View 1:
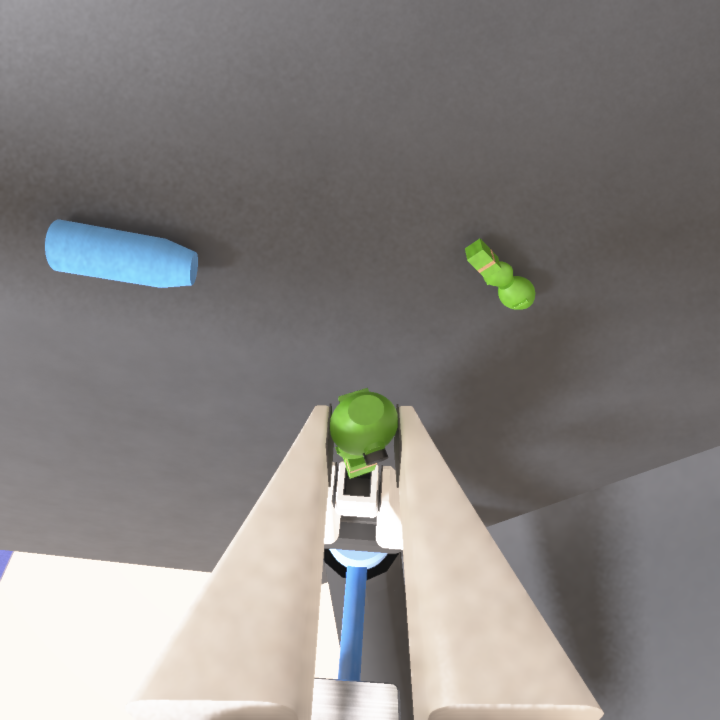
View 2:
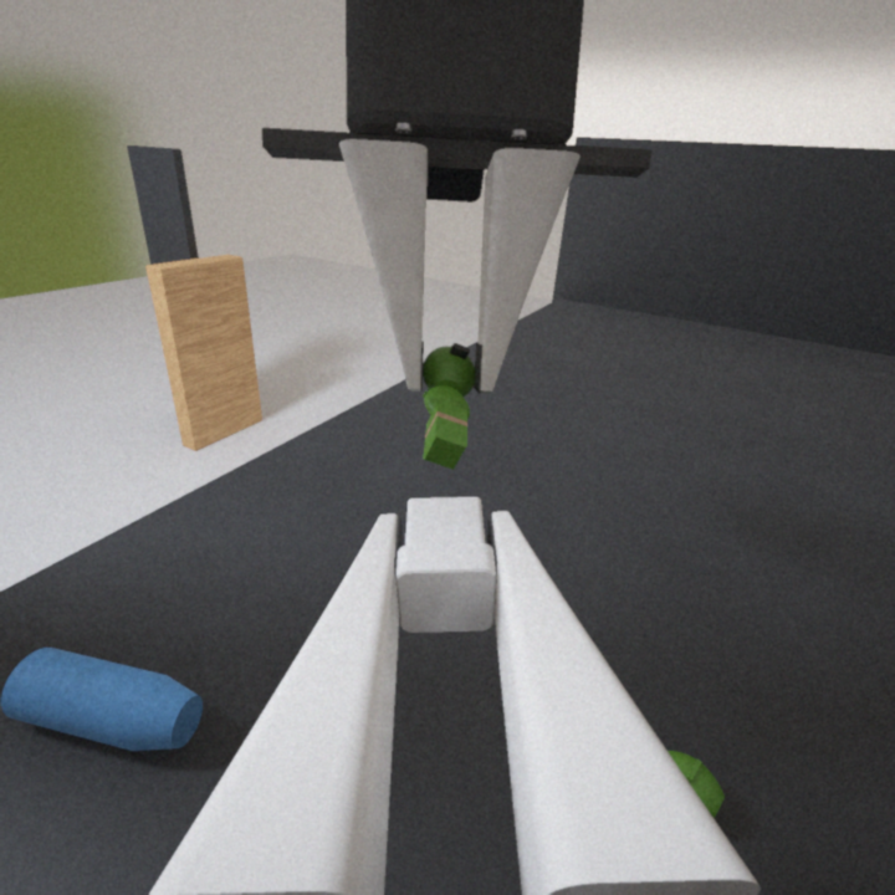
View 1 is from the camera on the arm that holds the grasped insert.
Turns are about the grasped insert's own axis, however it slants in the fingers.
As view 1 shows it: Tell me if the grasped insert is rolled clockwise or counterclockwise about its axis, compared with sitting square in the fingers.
Counterclockwise
